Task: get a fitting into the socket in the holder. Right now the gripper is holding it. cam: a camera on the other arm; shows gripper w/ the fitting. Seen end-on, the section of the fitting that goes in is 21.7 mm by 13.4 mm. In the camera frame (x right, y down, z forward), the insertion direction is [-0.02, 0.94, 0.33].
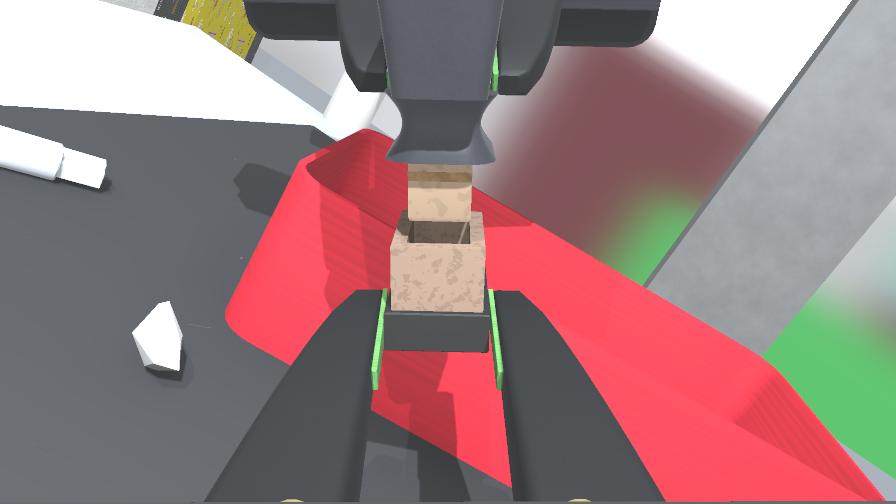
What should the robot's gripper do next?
It's lined up and straight, so guide it straight in.
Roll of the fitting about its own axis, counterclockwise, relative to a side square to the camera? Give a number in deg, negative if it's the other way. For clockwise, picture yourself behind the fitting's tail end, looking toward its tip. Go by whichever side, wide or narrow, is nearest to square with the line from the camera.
-2
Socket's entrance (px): (440, 227)
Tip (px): (440, 208)
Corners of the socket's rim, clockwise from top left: (413, 213), (469, 215), (470, 244), (406, 242)
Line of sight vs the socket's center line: 72°
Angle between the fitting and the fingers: 69°
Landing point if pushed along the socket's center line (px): (440, 228)
